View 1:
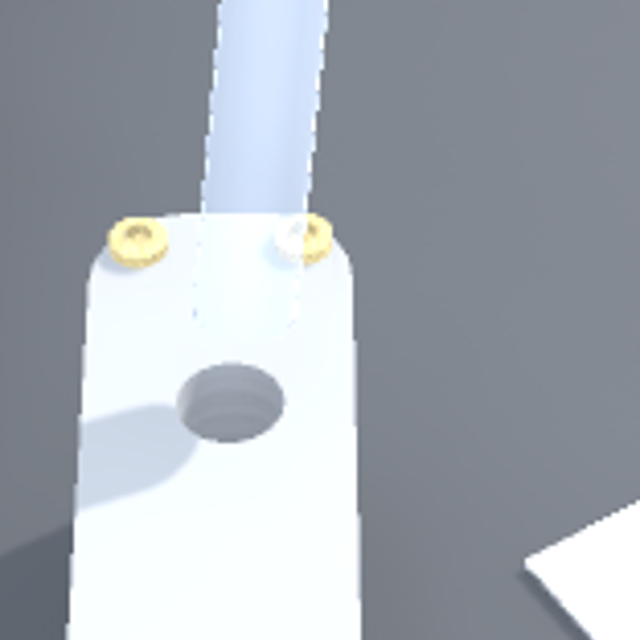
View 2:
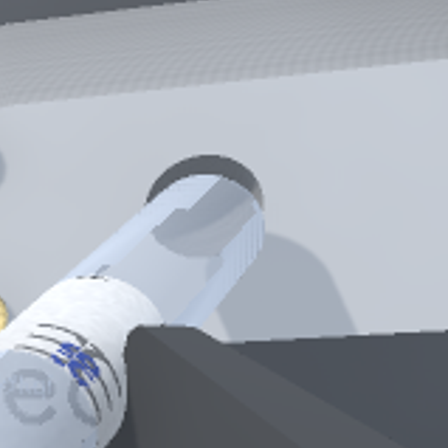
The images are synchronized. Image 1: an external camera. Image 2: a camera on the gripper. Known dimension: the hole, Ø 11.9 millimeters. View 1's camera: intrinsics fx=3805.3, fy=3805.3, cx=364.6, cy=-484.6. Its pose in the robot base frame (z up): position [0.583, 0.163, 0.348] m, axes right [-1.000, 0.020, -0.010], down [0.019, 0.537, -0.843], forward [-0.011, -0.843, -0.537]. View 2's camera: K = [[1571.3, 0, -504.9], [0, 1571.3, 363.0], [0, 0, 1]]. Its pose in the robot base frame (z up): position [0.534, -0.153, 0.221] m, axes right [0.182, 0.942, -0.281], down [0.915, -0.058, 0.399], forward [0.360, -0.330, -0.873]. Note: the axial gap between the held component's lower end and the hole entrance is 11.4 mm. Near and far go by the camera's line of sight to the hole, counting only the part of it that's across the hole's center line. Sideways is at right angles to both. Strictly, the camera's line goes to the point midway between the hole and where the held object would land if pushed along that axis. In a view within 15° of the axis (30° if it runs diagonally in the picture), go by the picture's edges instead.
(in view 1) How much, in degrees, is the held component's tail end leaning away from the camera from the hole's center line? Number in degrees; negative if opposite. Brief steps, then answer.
If it were straight, the held component would be seen about 46° from end-on
It's seen about 63° from end-on
Its tail end leans 63 - 46 = 17° further from the camera, so its leading end points nearer to the camera
Answer: +17
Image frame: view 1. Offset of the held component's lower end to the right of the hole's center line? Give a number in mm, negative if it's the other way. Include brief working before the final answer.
Leading end at (243, 321), hole at (230, 402)
Gap along the axis ≈ 11.4 mm
Pushed straight in, it lands at (246, 396)
Its miss has a component of 15.9 px to the right
Scale that way ≈ 9.16 px/mm
Offset = 15.9 / 9.16 = 1.7 mm
Answer: +1.7
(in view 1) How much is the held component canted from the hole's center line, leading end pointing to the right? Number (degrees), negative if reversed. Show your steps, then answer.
Leading end at (243, 321)
30 mm back along its center line: (268, 63)
If it were straight, that would be at (235, 109)
The difference has a component of 35.2 px to the right
At about 9.56 px/mm, that's 35.2 / 9.56 = 3.7 mm
Its tail end leans asin(3.7 / 30) = 7° that way, so its leading end points to the left
Answer: -7
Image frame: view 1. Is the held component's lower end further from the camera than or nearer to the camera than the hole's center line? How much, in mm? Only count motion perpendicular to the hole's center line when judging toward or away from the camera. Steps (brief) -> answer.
View 1: leading end at (243, 321), hole at (230, 402)
View 2: leading end at (206, 226), hole at (203, 207)
Let g be the gap along the axis, d the offset away from view 1's camera, and s the offset to the right in view 1
s ≈ 1.7 mm
In view 1 it looks 8.5 mm out along the axis: 0.7 g + 0.71 d = 8.5
In view 2 it looks -0.3 mm across the axis (right is positive): -0.97 d + 0.24 s = -0.3
Solving: g = 11.4 mm, d = 0.7 mm
Answer: further, 0.7 mm
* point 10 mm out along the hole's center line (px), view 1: (227, 336)
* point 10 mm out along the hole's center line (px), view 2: (214, 237)
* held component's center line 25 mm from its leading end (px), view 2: (146, 288)
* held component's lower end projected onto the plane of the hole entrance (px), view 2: (195, 192)
